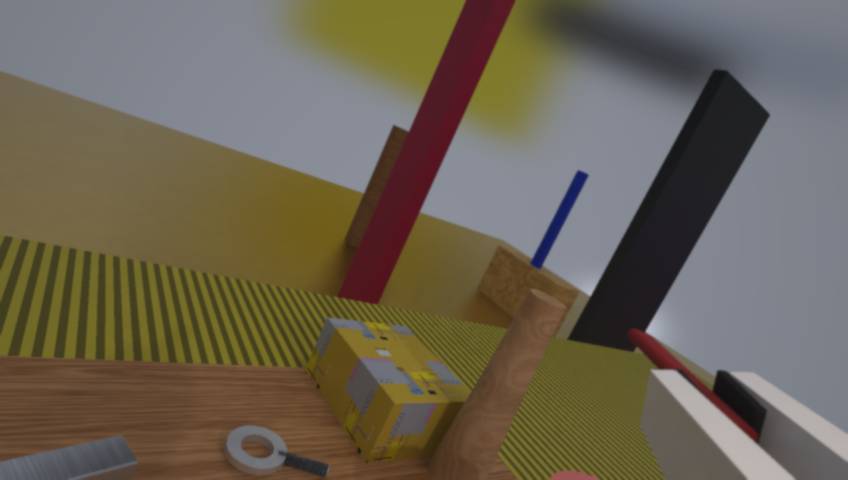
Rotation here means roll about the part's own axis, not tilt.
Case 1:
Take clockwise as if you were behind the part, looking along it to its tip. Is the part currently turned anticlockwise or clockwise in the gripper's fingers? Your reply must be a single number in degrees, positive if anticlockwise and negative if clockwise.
-23

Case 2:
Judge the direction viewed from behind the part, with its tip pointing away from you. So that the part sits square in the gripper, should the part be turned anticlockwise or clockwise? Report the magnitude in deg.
anticlockwise, 23 deg

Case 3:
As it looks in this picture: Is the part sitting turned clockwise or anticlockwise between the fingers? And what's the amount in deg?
clockwise, 23 deg

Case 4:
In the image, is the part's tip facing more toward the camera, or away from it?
away

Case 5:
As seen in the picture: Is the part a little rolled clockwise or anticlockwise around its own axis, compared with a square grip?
clockwise
